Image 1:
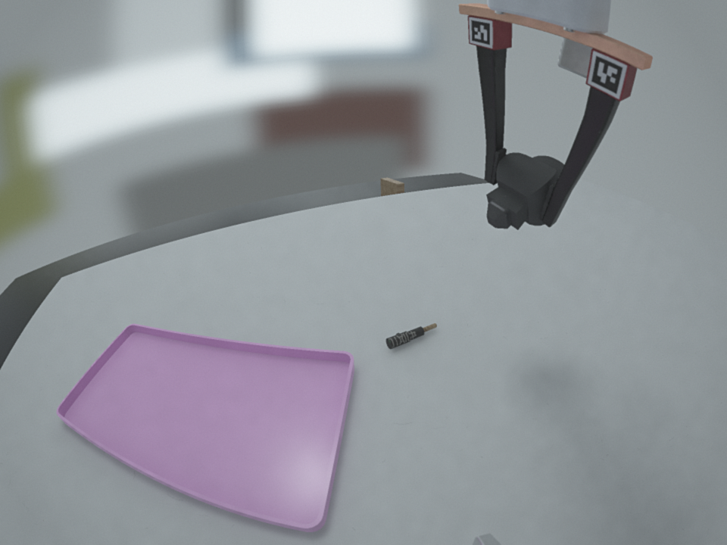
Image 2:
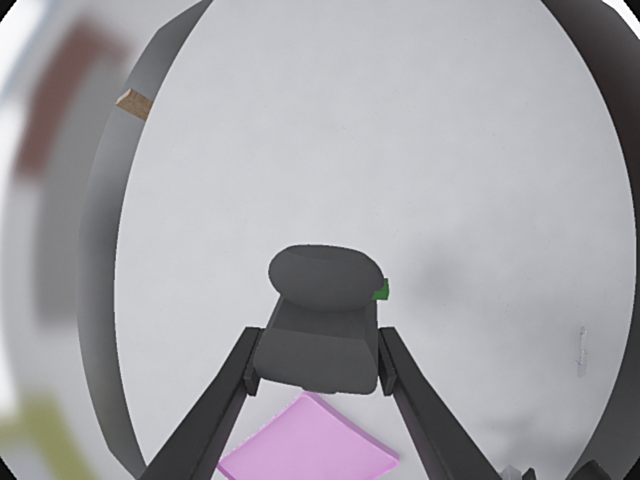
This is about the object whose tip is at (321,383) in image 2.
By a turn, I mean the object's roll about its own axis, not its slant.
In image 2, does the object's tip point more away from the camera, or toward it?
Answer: away
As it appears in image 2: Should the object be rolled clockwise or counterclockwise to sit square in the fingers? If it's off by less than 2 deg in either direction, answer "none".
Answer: counterclockwise
